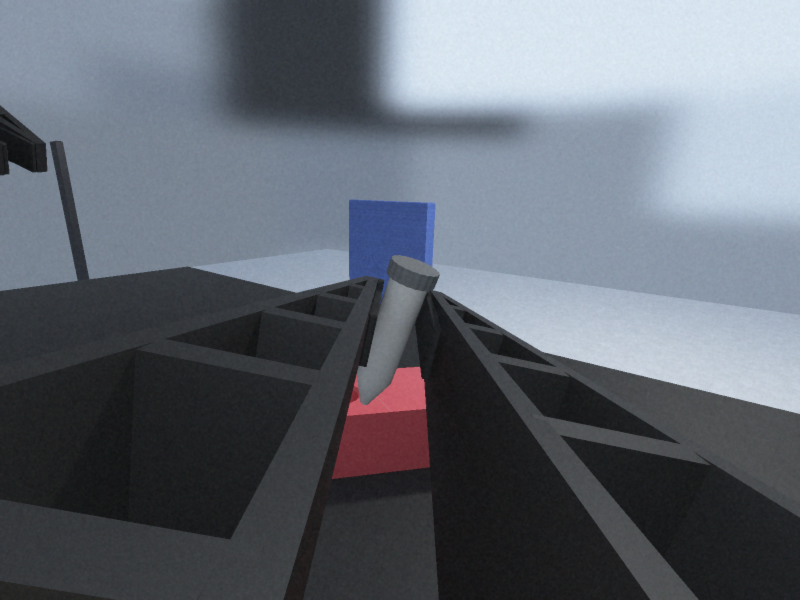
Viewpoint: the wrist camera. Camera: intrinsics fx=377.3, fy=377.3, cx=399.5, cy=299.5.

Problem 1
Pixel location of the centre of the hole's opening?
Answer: [341, 393]
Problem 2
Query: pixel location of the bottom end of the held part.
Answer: [364, 402]
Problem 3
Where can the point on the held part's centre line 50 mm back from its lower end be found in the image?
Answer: [407, 286]
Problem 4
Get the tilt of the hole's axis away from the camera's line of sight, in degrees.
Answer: 60.7°
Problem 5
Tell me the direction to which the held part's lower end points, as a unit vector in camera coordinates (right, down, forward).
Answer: [-0.33, 0.88, 0.34]
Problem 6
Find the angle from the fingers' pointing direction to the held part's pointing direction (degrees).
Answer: 84.4°
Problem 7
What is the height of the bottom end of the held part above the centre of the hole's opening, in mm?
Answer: 6 mm
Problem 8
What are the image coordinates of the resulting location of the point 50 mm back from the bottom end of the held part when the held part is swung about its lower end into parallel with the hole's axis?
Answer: [364, 275]
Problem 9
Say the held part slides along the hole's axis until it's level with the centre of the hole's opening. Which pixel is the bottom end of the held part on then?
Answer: [364, 415]
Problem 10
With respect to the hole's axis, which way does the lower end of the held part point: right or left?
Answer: left
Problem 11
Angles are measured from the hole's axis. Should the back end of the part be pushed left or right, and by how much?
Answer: Left, 16.7°
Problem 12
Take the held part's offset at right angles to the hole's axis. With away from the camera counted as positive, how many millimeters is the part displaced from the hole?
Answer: -17 mm
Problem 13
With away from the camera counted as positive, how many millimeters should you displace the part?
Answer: 17 mm
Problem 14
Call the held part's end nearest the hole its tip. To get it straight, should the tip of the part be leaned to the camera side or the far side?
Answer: Lean it 8.0° to the camera side.
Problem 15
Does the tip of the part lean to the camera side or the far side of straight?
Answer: It leans to the far side, by 8.0°.
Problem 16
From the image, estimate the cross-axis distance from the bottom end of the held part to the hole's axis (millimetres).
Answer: 20 mm
